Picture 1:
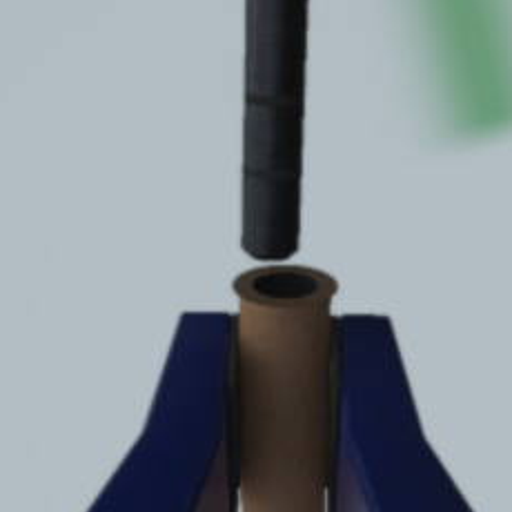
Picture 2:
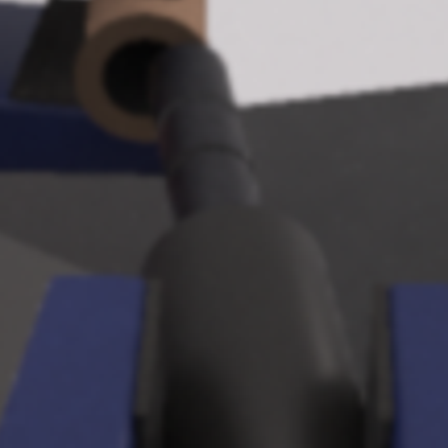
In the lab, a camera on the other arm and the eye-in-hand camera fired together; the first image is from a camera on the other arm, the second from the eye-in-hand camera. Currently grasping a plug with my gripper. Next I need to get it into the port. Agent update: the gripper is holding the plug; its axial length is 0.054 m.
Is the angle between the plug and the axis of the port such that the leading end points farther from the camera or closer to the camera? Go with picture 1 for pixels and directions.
Closer
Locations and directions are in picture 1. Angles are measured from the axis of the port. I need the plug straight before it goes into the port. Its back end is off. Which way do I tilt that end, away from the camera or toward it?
Toward the camera.
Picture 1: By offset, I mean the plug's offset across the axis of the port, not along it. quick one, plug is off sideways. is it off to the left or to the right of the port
to the left
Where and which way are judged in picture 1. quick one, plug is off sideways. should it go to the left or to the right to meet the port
to the right
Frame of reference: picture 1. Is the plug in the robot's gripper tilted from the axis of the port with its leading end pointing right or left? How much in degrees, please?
Left, 1°
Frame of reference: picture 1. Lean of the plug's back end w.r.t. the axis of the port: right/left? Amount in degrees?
Right, 1°
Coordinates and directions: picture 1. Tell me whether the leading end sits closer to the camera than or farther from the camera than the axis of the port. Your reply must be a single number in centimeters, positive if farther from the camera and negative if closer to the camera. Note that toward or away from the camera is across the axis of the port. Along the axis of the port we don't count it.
+0.32
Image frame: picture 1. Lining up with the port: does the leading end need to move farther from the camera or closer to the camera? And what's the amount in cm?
Closer, 0.32 cm
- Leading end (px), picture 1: [269, 256]
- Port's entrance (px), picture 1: [285, 285]
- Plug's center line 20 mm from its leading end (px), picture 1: [275, 66]
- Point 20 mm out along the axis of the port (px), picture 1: [287, 99]
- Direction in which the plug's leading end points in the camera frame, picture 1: [-0.04, 0.93, 0.38]
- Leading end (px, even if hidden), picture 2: [186, 72]
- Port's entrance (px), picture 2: [146, 78]
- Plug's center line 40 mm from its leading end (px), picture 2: [251, 371]
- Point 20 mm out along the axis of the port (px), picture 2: [141, 205]
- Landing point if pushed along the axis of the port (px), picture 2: [186, 60]
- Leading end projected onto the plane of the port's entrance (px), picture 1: [269, 273]
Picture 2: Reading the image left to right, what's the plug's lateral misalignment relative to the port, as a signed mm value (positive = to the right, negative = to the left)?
+3.2 mm
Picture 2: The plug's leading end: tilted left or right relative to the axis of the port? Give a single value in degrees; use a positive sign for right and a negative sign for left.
-6
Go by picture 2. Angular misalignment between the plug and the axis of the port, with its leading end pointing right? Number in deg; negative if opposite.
-6
